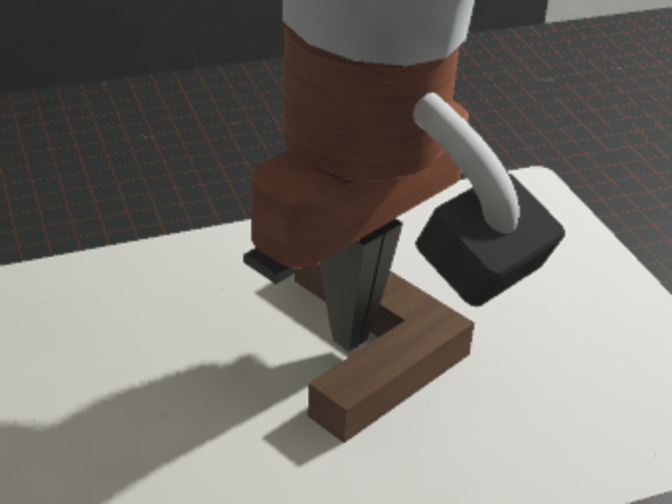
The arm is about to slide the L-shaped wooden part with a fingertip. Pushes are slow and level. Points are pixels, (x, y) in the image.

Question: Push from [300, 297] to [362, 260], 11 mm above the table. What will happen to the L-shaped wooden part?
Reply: It slides, and turns clockwise by about 30° (seen from above).
